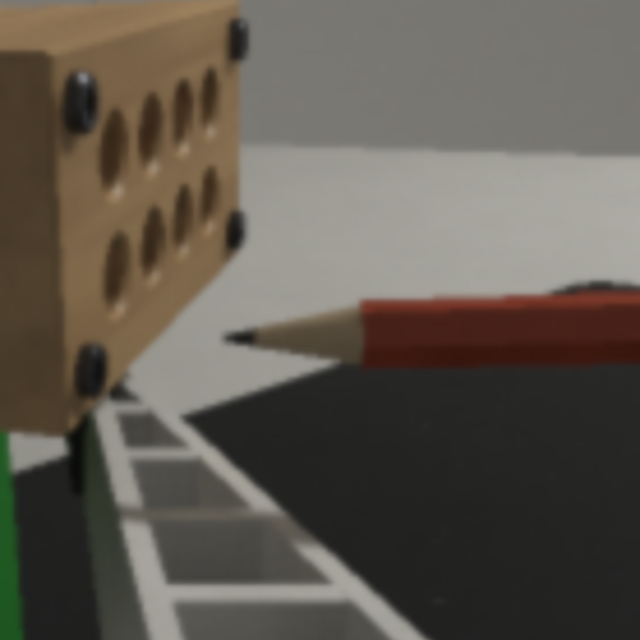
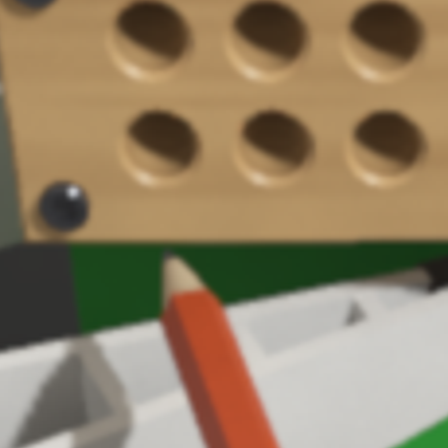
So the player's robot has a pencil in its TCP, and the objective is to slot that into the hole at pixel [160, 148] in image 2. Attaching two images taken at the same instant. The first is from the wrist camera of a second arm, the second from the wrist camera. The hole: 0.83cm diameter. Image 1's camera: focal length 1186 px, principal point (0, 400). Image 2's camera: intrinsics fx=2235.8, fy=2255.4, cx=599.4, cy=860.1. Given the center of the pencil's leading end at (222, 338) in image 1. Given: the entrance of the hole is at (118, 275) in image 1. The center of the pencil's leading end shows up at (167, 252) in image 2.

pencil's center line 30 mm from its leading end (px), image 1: (515, 330)
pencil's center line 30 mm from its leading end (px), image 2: (221, 391)
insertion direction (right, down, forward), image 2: [-0.10, -0.72, 0.69]
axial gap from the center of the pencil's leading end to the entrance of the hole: 11.5 mm
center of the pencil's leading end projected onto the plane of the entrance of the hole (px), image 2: (171, 200)
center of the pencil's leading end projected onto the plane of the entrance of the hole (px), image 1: (121, 331)

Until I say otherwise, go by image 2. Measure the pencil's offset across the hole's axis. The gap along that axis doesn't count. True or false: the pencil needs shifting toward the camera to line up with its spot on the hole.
True

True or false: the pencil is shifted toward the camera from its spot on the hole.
False

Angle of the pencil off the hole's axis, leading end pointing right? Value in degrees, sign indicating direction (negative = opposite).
-12.6

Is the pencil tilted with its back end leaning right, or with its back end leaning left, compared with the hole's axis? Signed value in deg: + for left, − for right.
-12.6

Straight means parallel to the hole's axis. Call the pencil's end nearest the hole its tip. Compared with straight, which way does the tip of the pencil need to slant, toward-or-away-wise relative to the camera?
Toward the camera

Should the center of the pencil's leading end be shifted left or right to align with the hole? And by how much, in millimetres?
left, 1.7 mm

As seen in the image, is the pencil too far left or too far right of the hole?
Too far right

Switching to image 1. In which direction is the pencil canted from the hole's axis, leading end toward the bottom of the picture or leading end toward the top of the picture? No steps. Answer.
down
